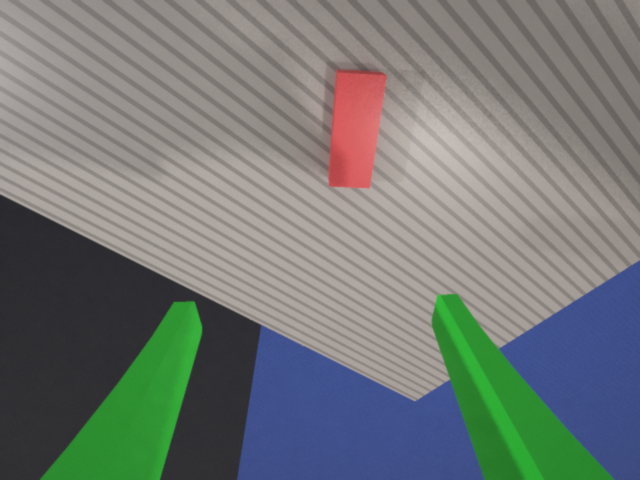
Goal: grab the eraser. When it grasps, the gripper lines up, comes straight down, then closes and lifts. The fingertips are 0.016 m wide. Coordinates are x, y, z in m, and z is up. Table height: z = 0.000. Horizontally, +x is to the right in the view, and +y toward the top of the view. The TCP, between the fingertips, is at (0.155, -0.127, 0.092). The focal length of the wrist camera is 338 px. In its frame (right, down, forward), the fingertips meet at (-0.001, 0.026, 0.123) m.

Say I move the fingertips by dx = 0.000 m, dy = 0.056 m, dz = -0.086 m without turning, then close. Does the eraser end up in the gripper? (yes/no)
yes

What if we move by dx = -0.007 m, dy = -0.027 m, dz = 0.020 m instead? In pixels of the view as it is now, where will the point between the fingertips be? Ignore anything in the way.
(299, 405)

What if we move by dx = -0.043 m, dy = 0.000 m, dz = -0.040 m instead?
(221, 250)

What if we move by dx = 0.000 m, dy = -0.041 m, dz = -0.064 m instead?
(315, 281)

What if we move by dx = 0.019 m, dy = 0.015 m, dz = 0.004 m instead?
(375, 284)
